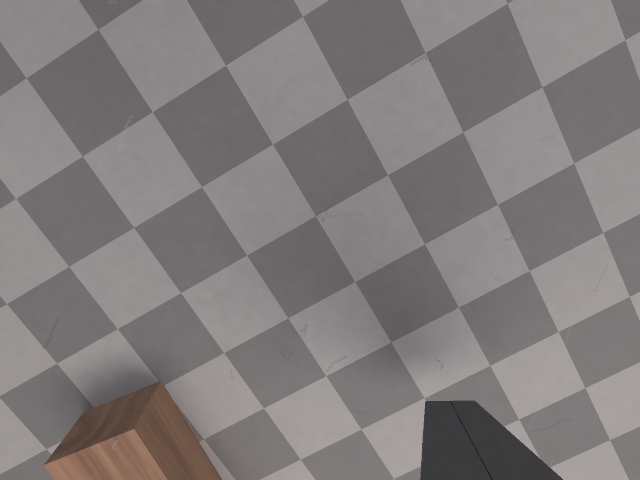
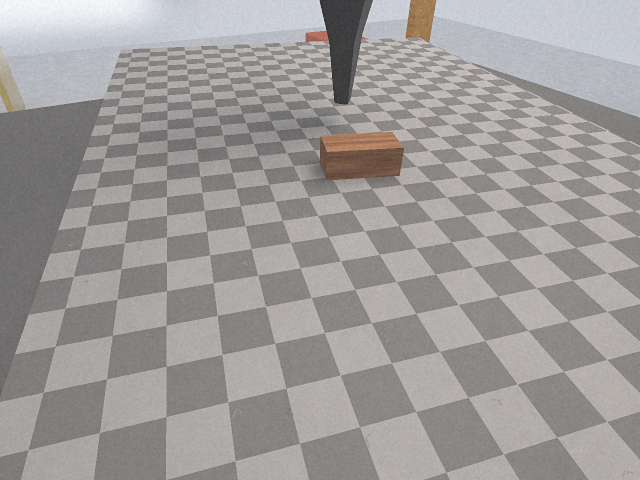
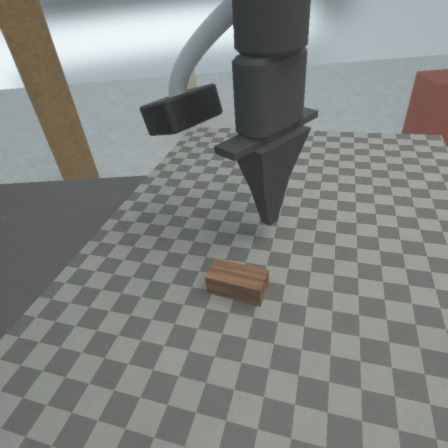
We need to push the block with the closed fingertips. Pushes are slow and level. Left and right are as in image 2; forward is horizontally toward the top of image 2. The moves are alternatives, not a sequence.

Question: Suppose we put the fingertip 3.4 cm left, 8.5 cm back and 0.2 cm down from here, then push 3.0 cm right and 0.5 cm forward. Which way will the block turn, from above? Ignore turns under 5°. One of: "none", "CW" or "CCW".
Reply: CCW

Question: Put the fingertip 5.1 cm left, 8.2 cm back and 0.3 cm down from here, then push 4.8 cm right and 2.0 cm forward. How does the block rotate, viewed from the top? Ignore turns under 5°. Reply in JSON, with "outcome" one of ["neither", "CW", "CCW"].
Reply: {"outcome": "CW"}

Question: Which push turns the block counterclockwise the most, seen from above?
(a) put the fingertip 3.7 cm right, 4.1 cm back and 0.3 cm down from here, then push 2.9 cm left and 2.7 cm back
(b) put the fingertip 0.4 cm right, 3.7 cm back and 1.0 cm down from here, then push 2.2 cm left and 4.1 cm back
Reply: (b)

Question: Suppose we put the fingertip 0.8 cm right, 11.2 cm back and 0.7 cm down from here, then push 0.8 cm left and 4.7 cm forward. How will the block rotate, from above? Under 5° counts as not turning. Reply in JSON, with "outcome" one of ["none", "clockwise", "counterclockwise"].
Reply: {"outcome": "clockwise"}

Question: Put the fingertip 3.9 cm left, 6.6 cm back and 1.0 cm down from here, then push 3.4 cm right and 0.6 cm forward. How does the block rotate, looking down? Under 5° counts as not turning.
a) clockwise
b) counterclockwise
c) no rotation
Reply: a

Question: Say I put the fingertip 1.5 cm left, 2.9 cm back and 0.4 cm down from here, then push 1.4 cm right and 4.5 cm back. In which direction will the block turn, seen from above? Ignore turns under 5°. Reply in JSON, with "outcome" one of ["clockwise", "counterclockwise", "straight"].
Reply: {"outcome": "counterclockwise"}

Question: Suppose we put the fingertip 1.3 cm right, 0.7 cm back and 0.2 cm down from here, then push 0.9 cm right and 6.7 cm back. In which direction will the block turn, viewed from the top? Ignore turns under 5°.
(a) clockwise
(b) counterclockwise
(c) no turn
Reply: a

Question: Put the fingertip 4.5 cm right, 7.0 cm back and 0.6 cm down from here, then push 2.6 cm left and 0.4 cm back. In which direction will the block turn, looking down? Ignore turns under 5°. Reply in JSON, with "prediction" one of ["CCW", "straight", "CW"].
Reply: {"prediction": "CW"}
